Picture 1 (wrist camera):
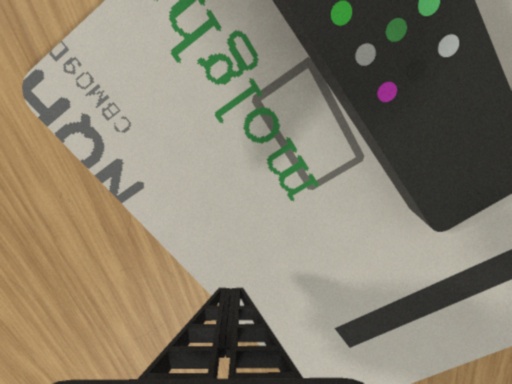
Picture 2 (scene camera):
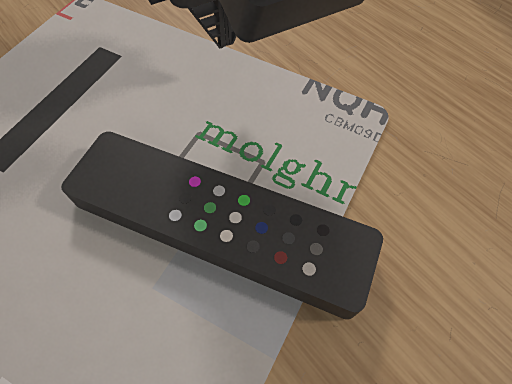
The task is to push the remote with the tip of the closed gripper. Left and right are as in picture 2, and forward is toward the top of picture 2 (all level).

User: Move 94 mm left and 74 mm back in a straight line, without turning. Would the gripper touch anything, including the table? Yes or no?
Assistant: No
